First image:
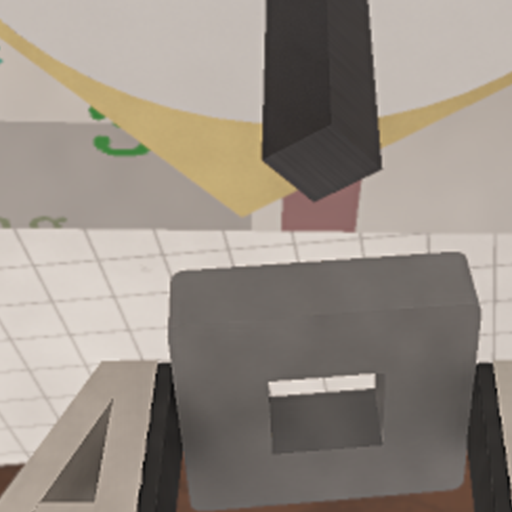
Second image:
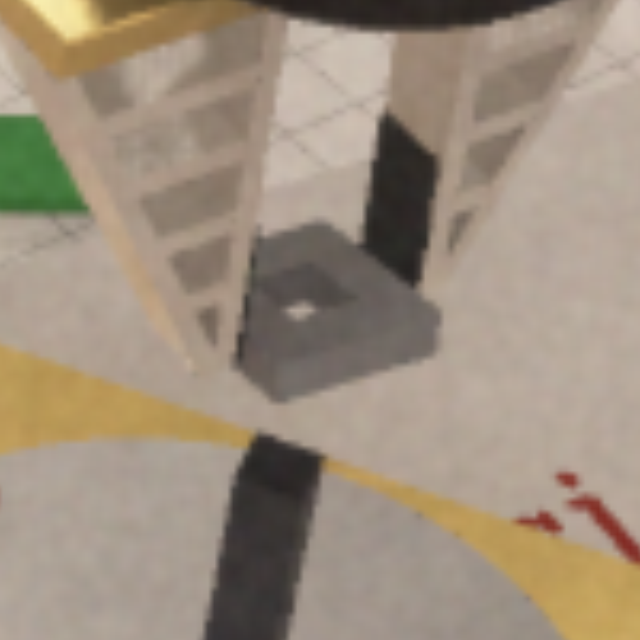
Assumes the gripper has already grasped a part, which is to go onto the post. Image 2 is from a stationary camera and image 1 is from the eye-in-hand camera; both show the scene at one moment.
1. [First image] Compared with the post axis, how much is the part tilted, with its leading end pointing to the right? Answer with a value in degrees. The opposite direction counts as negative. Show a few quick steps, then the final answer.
Leading end at [321, 357]
10 mm back along its center line: [331, 451]
If it were straight, that would be at [323, 462]
The difference has a component of 7.5 px to the right
At about 11.54 px/mm, that's 7.5 / 11.54 = 0.6 mm
Its tail end leans asin(0.6 / 10) = 3° that way, so its leading end points to the left
=> -3
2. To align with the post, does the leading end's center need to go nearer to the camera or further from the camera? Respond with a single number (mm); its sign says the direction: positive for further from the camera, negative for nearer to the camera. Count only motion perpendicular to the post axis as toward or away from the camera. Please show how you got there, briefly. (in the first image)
The first image: leading end at [321, 357], post at [322, 165]
The second image: leading end at [298, 330], post at [279, 465]
Let g be the gap along the axis, d the offset away from the first image's camera, and s the offset to the right in the first image
s ≈ -0.6 mm
In the first image it looks 18.0 mm out along the axis: 0.77 g + 0.64 d = 18.0
In the second image it looks 17.5 mm out along the axis: 0.72 g - 0.5 d + 0.48 s = 17.5
Solving: g = 24.1 mm, d = -0.9 mm
=> 0.9
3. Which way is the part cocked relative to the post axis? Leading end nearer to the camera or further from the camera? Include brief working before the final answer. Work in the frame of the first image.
Leading end at [321, 357]
10 mm back along its center line: [331, 451]
If it were straight, that would be at [323, 462]
The difference has a component of 8.6 px nearer to the camera
At about 5.19 px/mm, that's 8.6 / 5.19 = 1.7 mm
Its tail end leans asin(1.7 / 10) = 10° that way, so its leading end points further from the camera
=> Further
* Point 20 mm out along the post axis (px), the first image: [326, 323]
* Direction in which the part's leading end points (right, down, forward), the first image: [-0.09, -0.54, 0.83]
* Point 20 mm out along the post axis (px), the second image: [301, 356]
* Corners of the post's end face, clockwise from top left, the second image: [257, 430], [325, 454], [303, 501], [233, 476]
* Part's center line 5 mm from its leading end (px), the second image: [302, 298]
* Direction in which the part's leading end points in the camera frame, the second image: [-0.05, 0.88, 0.46]
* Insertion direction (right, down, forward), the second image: [-0.08, 0.79, 0.61]
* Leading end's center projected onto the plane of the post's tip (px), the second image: [272, 463]
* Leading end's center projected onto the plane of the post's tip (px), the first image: [316, 160]
